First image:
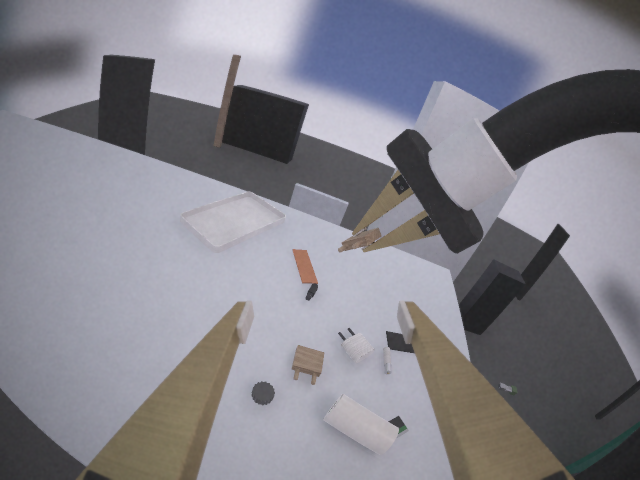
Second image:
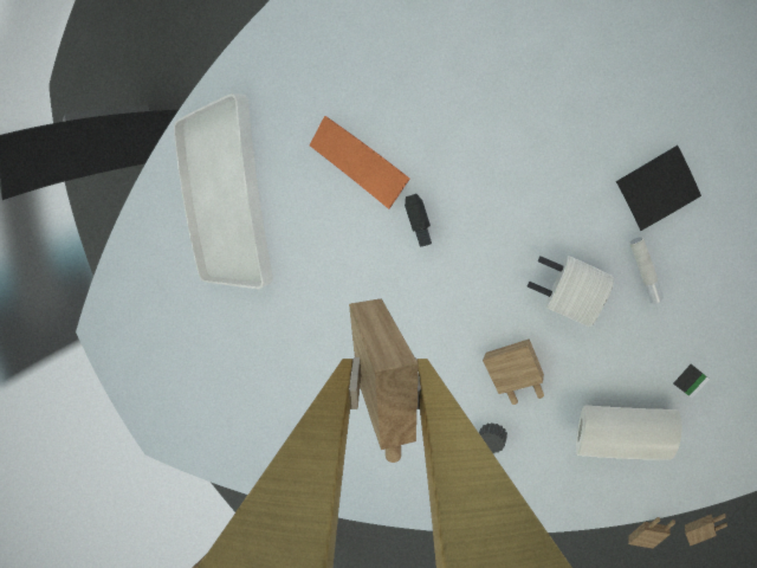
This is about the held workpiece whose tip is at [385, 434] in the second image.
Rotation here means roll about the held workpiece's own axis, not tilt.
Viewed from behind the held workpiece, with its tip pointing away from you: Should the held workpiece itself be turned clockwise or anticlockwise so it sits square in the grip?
clockwise

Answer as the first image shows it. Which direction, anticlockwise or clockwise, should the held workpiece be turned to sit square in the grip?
anticlockwise
